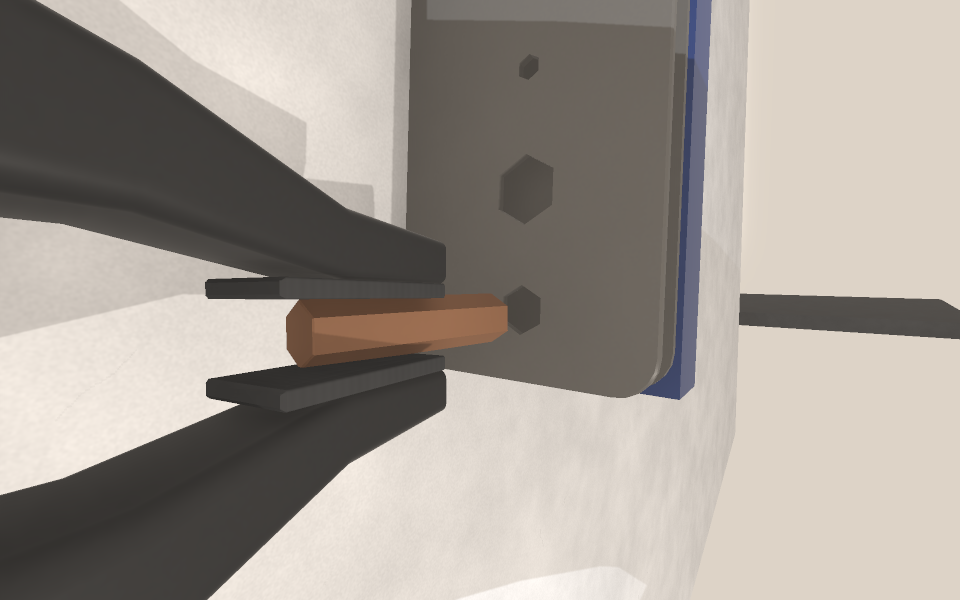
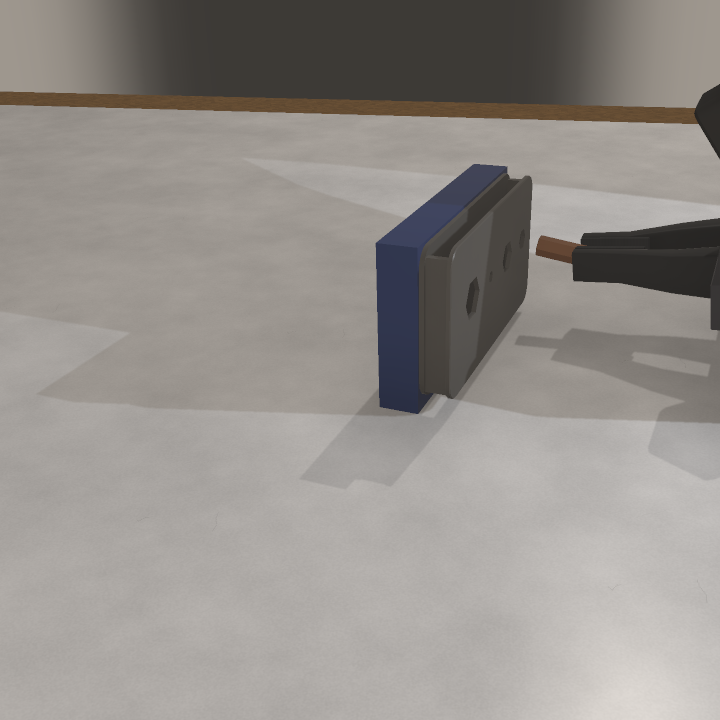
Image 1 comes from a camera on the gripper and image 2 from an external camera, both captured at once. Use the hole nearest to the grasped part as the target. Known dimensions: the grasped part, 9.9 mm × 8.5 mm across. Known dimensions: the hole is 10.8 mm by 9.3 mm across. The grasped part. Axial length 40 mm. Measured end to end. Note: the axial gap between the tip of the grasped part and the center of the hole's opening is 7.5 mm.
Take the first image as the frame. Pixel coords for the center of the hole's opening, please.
x=520, y=309
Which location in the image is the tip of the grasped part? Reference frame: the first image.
x=492, y=317
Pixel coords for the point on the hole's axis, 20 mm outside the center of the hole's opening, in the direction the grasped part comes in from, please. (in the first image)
x=464, y=312
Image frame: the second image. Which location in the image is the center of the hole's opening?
x=522, y=239
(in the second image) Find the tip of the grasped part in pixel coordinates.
x=538, y=245
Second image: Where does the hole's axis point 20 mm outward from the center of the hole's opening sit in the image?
x=564, y=244
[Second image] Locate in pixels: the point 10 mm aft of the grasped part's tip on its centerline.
x=559, y=250
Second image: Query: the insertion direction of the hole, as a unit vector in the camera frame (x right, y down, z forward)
[-0.92, -0.15, 0.37]
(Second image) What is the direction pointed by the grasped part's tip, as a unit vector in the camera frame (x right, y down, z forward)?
[-0.92, -0.26, 0.28]
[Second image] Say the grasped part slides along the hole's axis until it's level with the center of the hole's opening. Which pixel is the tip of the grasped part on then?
x=522, y=243
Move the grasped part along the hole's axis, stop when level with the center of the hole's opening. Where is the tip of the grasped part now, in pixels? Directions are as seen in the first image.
x=511, y=316
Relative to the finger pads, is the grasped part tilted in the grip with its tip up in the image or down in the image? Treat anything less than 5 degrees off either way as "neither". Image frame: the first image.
neither
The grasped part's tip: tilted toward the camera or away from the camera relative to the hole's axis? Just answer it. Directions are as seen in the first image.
Toward
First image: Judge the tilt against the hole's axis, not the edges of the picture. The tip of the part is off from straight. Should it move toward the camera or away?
away
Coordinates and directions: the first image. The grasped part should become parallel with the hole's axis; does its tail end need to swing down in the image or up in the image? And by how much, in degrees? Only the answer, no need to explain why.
Up, 1 degree
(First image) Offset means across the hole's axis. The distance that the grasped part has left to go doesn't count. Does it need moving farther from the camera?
No.
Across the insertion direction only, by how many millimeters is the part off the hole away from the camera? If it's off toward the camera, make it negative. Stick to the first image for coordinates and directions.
+2.5 mm
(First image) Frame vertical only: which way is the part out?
Toward the bottom
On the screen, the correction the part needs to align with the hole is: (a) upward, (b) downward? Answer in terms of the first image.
(a) upward
